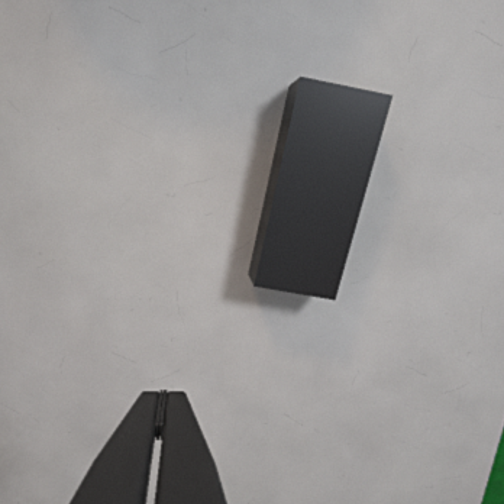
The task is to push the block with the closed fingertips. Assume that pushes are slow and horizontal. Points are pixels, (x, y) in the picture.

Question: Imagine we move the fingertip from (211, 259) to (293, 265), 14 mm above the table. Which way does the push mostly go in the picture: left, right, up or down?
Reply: right

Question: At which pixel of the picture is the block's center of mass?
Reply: (312, 194)

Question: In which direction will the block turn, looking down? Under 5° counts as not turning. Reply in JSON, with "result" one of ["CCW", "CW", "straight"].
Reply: {"result": "CCW"}
